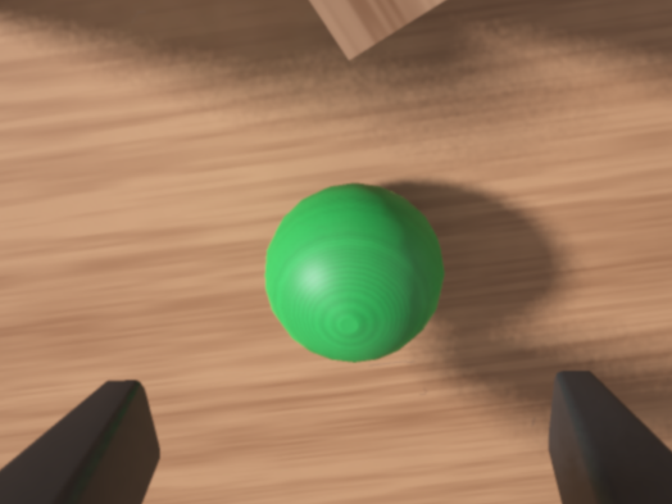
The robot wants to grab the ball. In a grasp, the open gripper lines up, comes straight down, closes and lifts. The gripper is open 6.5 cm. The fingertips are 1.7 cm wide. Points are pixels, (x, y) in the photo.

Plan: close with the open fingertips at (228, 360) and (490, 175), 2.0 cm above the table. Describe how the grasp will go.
It's held firmly, and lifts cleanly.
